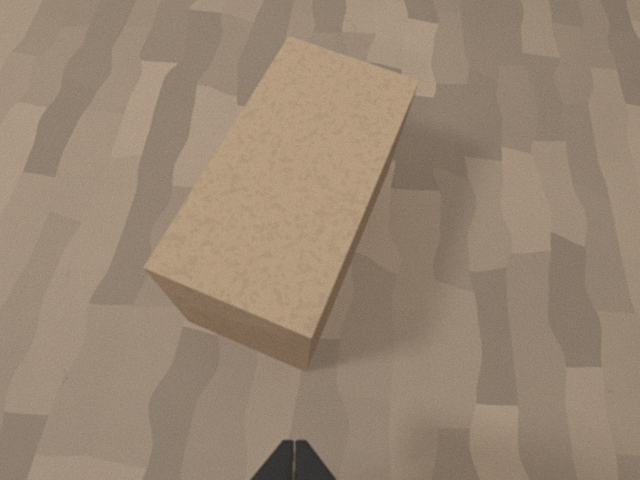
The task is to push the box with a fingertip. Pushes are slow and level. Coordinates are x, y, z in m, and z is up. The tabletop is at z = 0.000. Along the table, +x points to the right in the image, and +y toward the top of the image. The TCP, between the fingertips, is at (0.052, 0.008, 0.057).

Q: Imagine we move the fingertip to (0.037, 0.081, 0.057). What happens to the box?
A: It slides, and turns clockwise by about 10° (seen from above).
